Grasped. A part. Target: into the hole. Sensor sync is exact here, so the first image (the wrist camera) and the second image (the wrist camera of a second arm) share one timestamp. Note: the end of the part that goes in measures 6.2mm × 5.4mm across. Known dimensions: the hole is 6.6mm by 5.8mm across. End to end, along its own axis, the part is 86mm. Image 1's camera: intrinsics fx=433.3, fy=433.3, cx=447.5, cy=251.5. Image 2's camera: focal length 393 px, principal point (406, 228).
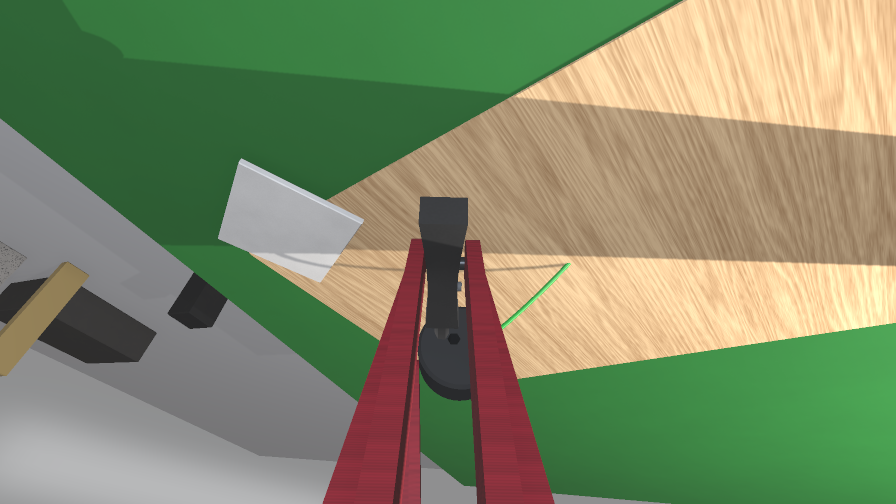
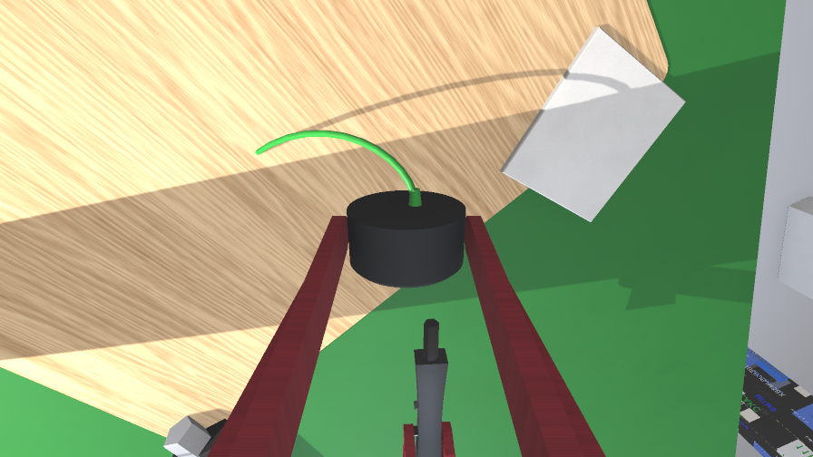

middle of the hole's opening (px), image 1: (453, 338)
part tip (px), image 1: (441, 333)
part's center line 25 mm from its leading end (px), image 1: (442, 308)
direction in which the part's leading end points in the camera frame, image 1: [-0.02, 0.55, 0.83]
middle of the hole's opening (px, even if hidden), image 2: (415, 257)
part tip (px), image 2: (431, 322)
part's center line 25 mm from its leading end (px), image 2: (430, 371)
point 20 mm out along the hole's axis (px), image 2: (414, 301)
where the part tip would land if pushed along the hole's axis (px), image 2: (432, 266)
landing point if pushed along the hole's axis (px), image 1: (441, 354)
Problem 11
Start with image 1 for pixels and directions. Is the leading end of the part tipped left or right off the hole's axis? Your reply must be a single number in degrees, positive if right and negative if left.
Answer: 0
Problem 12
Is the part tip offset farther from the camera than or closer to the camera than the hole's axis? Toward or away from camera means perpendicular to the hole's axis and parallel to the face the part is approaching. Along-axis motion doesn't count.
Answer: closer
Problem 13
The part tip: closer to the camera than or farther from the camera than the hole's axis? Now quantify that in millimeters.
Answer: 8.1 mm closer
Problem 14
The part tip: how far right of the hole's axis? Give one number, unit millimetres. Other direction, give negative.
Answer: -5.8
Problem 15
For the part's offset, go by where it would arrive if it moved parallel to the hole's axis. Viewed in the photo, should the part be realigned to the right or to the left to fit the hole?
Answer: Right
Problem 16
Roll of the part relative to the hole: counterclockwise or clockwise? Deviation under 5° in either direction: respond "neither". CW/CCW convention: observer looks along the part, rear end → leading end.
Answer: neither
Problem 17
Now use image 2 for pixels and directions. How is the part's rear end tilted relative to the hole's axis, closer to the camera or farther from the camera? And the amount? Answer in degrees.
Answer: 0°
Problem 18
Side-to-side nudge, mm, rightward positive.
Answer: -6.8 mm
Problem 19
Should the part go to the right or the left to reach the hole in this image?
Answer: The left
